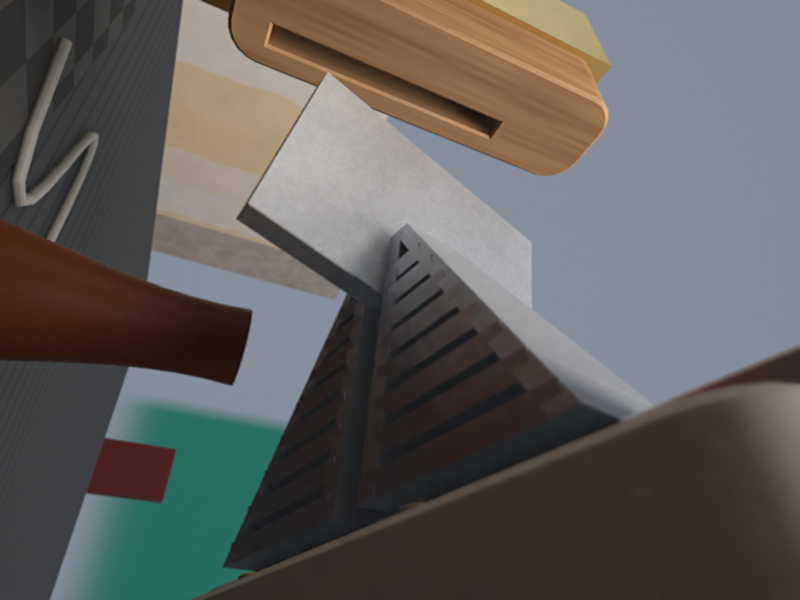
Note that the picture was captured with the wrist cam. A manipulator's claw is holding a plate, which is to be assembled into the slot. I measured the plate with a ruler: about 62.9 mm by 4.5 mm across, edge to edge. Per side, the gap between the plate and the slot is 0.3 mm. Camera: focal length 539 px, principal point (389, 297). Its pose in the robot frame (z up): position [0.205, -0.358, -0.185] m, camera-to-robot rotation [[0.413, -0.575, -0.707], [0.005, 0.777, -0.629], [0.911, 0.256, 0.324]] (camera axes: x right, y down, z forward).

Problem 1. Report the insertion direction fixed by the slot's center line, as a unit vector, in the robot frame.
[0.00, -1.00, 0.00]
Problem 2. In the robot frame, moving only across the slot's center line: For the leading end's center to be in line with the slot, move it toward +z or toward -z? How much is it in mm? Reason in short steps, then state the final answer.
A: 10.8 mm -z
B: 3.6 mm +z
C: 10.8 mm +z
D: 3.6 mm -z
Move to the right ≈ -9.3 mm, along [0.48, 0.00, 0.88]
Move away from the viewer ≈ -5.4 mm, along [-0.88, 0.00, 0.48]
z: -9.3 × 0.88 + -5.4 × 0.48 = -10.8 mm
So: A
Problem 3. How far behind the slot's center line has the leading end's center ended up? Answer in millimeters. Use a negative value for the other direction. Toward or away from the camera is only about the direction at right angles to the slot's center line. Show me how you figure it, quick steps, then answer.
Leading end at (432, 170), slot at (390, 86)
Gap along the axis ≈ 28.4 mm
Pushed straight in, it lands at (426, 102)
Its miss has a component of 18.9 px away from the viewer
Scale that way ≈ 3.5 px/mm
Offset = 18.9 / 3.5 = 5.4 mm
So: 5.4
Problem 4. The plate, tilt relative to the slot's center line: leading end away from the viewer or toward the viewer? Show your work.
Leading end at (432, 170)
20 mm back along its center line: (420, 223)
If it were straight, that would be at (437, 230)
The difference has a component of 7.0 px toward the viewer
At about 3.49 px/mm, that's 7.0 / 3.49 = 2.0 mm
Its back end leans asin(2.0 / 20) = 6° that way, so its leading end points away from the viewer
So: away
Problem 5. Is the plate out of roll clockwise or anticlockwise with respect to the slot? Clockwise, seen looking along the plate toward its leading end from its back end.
clockwise
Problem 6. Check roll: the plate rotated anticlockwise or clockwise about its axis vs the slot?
clockwise
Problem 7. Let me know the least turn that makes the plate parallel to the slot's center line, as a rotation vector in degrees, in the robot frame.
[12, 0, 0]
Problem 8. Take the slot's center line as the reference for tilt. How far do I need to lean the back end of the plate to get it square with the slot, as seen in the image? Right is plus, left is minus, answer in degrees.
10°
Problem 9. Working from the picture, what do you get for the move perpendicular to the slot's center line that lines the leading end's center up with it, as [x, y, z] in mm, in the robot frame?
[0.3, 0.0, -10.8]
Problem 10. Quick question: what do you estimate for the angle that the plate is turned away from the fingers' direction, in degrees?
14°
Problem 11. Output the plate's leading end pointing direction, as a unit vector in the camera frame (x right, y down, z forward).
[0.18, -0.71, 0.68]
